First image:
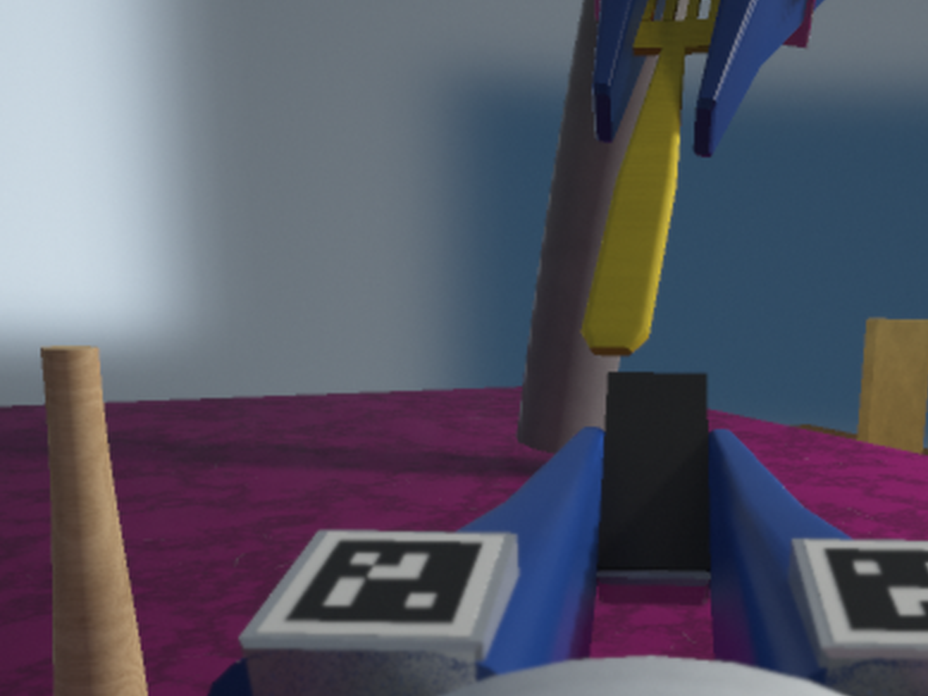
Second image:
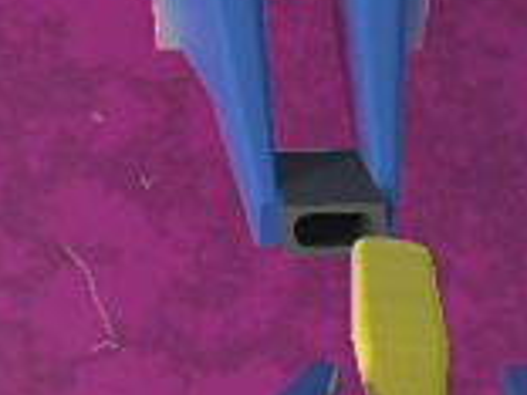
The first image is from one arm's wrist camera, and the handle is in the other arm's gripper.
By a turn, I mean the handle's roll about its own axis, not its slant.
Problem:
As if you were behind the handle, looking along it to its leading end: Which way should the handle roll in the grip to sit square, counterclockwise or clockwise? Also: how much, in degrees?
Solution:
Counterclockwise, 8.4 degrees
